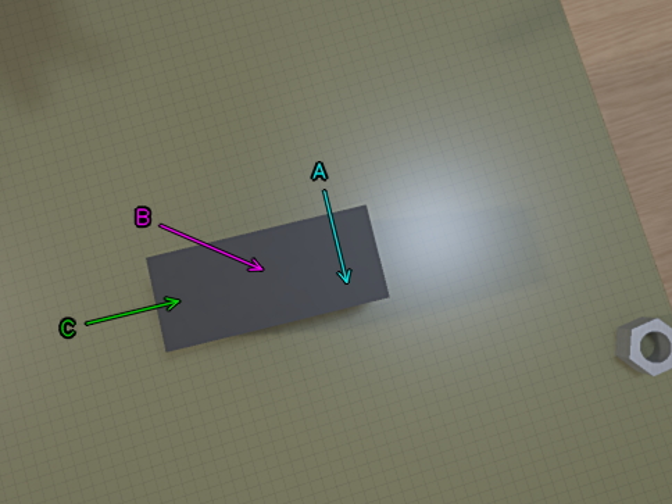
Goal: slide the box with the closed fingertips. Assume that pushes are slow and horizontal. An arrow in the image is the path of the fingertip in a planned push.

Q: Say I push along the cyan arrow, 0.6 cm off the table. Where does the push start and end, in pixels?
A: From (324, 190) to (346, 282)

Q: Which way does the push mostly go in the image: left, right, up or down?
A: down

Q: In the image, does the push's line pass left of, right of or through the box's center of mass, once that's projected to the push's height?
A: Right of it

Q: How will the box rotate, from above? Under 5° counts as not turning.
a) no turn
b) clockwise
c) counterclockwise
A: b
